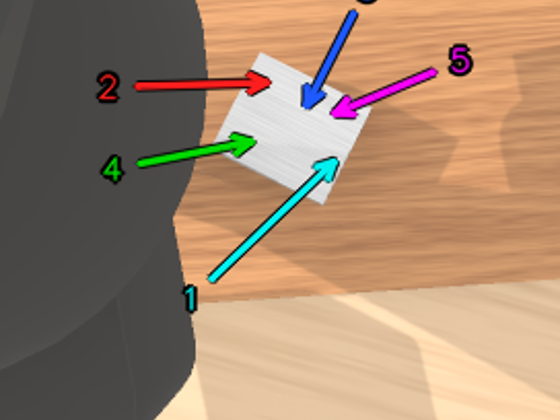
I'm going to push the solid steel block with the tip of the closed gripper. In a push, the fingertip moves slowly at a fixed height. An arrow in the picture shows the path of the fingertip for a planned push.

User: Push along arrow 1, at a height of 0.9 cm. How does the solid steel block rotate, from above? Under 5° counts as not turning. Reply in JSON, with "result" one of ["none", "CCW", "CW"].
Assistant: {"result": "CCW"}
